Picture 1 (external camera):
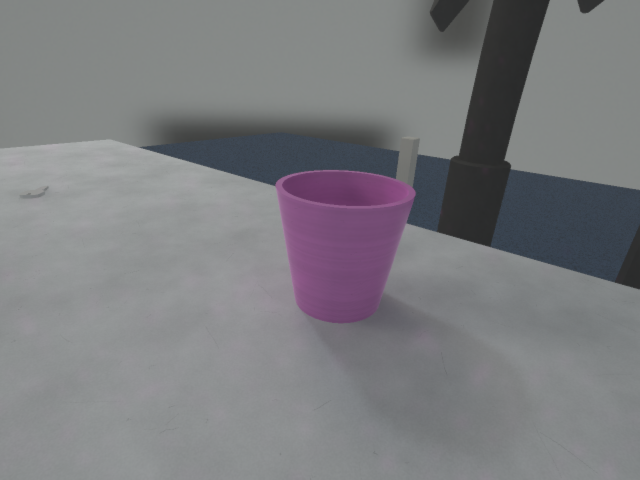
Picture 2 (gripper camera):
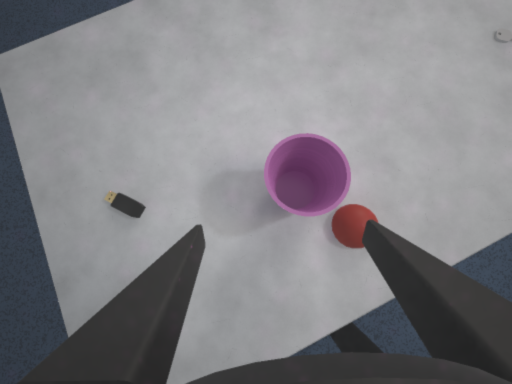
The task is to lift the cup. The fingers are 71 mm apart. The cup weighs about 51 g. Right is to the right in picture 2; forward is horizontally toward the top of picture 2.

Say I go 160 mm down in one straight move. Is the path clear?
No.
